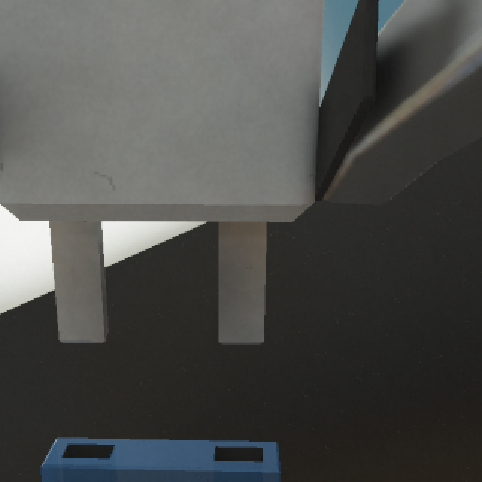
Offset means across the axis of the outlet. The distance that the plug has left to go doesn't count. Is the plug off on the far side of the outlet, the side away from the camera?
Yes
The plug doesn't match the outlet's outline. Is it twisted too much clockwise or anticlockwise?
anticlockwise
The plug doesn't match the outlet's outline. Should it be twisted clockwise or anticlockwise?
clockwise
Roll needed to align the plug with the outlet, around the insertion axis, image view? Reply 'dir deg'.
cw 2
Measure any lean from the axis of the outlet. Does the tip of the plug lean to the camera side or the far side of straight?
It leans to the far side, by 2°.
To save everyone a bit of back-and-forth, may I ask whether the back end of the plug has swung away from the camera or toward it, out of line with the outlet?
Toward
